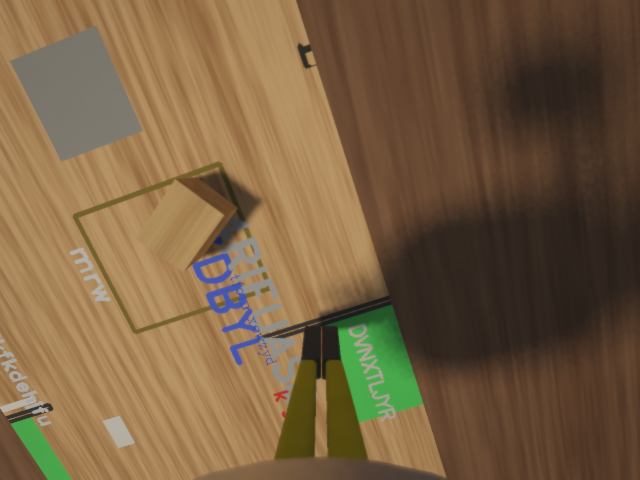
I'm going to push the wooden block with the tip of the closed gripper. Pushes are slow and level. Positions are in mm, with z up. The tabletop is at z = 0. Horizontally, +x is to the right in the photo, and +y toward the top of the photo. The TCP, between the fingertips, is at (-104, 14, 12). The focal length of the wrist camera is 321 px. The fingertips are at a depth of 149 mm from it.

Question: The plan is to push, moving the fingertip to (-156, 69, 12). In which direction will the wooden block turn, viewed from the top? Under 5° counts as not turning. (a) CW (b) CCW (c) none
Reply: b

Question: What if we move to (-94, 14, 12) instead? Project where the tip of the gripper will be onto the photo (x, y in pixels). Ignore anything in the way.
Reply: (343, 335)

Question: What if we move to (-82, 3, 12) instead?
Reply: (368, 356)

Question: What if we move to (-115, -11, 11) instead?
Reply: (298, 380)
